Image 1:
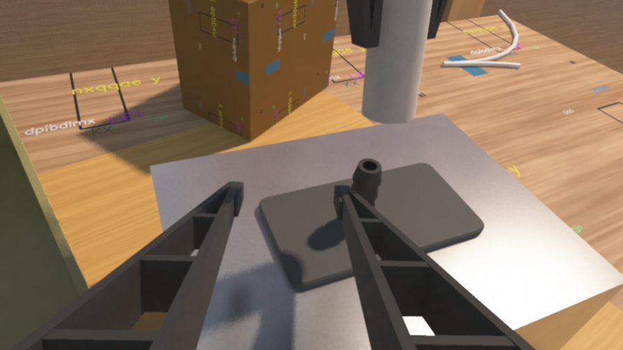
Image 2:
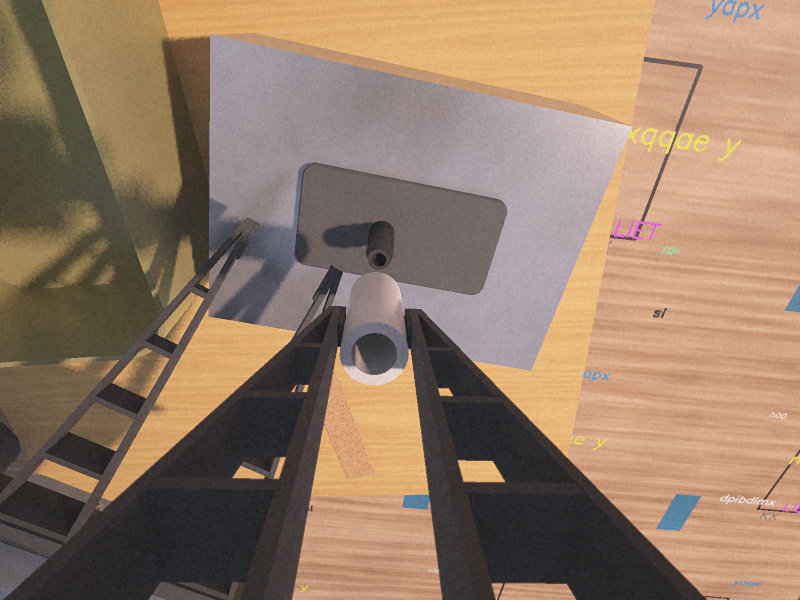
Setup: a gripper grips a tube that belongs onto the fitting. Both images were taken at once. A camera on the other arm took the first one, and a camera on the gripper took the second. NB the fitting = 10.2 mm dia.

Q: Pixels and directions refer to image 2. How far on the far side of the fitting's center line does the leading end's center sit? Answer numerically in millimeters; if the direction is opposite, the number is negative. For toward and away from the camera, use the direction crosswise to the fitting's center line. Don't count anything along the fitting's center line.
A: 2.4

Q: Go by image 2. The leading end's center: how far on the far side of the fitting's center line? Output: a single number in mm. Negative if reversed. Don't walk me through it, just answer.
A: 2.4

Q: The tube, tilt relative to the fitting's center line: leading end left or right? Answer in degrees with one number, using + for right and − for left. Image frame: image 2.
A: -1.4

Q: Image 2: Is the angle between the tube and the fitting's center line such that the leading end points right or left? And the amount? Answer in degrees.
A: left, 1.4°

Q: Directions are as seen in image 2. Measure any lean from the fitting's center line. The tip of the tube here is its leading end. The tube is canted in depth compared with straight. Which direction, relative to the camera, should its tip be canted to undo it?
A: Toward the camera
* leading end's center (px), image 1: (387, 114)
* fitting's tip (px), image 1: (369, 165)
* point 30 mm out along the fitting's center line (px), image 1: (387, 87)
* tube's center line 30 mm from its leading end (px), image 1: (400, 7)
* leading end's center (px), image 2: (375, 296)
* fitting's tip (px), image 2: (378, 259)
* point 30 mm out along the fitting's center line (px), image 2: (374, 301)
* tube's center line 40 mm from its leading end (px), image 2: (374, 347)
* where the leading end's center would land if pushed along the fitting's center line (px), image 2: (378, 266)
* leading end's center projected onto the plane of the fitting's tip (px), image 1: (374, 169)

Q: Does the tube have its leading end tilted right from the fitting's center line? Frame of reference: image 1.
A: yes

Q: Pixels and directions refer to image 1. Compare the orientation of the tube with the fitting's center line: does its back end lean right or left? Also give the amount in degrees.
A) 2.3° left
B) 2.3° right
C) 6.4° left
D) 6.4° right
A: C

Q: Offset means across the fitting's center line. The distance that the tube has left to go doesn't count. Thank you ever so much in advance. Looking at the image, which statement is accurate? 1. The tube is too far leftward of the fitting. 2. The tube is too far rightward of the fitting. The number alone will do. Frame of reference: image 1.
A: 2
